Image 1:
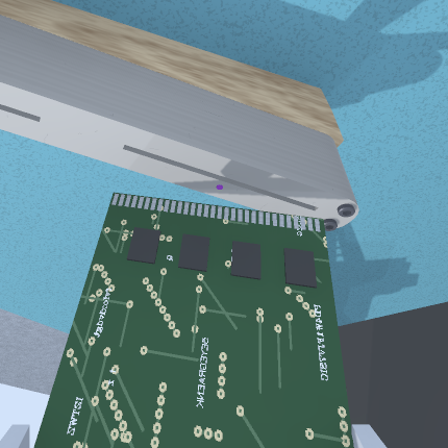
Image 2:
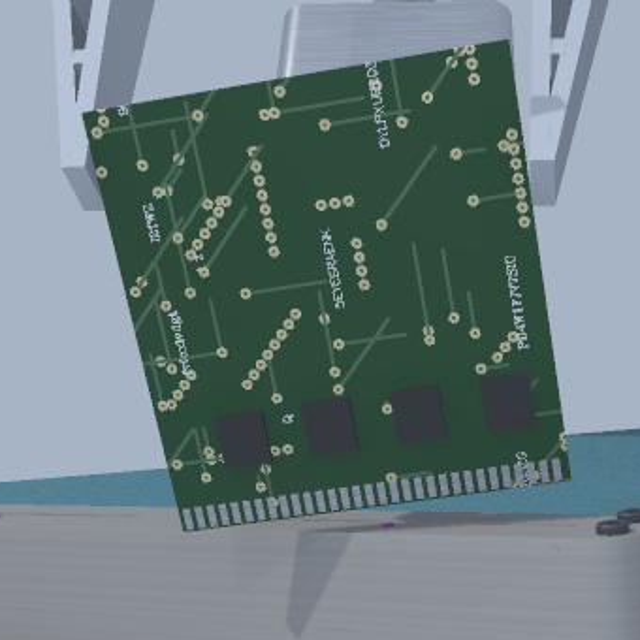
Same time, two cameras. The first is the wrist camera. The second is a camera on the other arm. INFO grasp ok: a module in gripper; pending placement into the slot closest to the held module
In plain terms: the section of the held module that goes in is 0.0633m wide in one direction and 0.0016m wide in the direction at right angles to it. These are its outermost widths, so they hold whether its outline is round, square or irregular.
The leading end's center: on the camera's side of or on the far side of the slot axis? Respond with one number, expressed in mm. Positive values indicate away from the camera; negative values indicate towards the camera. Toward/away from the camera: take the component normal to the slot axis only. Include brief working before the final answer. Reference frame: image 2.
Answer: Image 2: leading end at [374, 505], slot at [399, 521]
Image 1: leading end at [214, 205], slot at [225, 179]
Let g be the gap along the axis, d the offset away from image 2's camera, and s the offset to the right in image 2
s ≈ -3.8 mm
In image 2 it looks 2.9 mm out along the axis: 0.98 g + 0.18 d = 2.9
In image 1 it looks 7.7 mm out along the axis: 0.79 g - 0.61 d - 0.05 s = 7.7
Solving: g = 4.2 mm, d = -6.8 mm
So: -6.8
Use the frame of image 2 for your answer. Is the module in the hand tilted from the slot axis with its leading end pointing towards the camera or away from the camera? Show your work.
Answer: If it were straight, the module would be seen about 80° from end-on
It's seen about 72° from end-on
Its back end leans 80 - 72 = 8° towards the camera, so its leading end points away from the camera
So: Away
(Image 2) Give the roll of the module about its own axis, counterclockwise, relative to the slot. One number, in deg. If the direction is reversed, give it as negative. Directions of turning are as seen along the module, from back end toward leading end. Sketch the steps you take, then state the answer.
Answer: Across its leading end, its midline runs from [191, 530] to [564, 480]
Matched to the slot, that would run from [221, 504] to [550, 507]
So it's rolled about 22° counterclockwise
So: 22
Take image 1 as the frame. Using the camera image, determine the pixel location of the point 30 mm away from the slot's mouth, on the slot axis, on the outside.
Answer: [226, 287]
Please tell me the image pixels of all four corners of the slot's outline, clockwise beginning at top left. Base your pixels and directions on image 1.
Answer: [127, 145], [316, 207], [312, 210], [125, 149]
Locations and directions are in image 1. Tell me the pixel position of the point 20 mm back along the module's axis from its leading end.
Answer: [208, 279]
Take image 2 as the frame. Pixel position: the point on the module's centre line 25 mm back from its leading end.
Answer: [345, 354]
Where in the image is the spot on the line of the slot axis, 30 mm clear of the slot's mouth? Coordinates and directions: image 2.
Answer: [384, 340]
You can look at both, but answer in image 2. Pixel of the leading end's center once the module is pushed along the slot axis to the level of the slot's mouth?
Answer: [377, 531]
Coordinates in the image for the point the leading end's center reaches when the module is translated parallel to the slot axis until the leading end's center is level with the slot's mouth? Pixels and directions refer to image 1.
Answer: [214, 194]
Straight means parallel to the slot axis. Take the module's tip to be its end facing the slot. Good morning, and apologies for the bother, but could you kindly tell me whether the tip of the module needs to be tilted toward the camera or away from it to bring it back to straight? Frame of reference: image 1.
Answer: Away
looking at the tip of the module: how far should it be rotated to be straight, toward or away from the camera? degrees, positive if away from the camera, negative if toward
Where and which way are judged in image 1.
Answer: +9°
